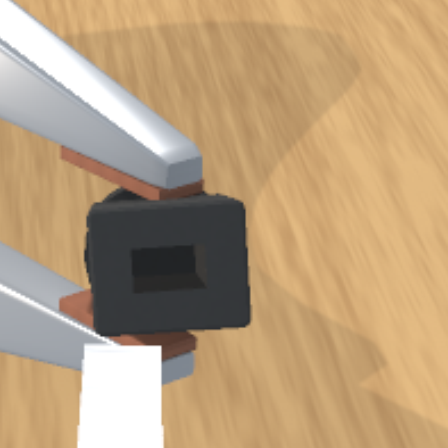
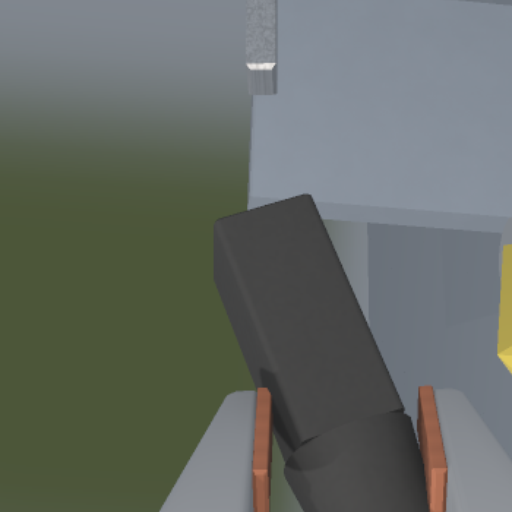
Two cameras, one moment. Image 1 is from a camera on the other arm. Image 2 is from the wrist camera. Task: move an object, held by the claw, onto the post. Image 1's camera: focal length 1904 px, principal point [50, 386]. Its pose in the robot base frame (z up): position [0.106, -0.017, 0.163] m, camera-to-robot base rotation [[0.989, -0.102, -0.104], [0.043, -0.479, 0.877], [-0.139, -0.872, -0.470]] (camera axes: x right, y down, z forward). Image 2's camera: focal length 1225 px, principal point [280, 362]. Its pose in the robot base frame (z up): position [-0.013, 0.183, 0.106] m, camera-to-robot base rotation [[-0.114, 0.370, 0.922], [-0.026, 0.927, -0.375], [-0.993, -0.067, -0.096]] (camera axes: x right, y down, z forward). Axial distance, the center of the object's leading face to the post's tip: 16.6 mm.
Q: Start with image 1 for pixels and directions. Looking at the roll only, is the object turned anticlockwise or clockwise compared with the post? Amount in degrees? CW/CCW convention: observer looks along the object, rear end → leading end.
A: clockwise, 5 degrees
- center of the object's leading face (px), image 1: [169, 268]
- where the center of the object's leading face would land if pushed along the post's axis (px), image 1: [171, 359]
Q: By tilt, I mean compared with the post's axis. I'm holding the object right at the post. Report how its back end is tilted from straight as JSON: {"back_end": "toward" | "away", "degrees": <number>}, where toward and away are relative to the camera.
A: {"back_end": "away", "degrees": 20}
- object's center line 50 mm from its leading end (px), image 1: [154, 241]
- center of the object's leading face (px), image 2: [259, 236]
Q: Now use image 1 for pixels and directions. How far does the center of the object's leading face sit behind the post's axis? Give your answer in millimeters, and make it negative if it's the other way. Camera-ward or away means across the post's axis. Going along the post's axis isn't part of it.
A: -0.2
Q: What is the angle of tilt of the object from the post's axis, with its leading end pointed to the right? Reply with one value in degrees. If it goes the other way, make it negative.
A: 1
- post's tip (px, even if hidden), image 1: [122, 361]
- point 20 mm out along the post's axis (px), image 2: [261, 250]
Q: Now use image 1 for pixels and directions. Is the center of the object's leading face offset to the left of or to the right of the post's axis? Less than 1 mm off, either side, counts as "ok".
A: right
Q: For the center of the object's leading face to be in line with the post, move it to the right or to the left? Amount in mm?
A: left, 3.6 mm
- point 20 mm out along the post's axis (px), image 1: [125, 254]
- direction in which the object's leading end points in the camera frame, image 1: [-0.03, 0.12, -0.99]
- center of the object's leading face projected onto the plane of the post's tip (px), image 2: [260, 101]
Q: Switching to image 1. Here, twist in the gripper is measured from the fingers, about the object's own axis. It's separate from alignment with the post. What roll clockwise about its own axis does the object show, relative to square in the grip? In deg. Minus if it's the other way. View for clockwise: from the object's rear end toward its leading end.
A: 5
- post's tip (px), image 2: [261, 82]
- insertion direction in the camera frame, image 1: [-0.05, 0.45, -0.89]
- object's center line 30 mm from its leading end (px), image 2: [367, 496]
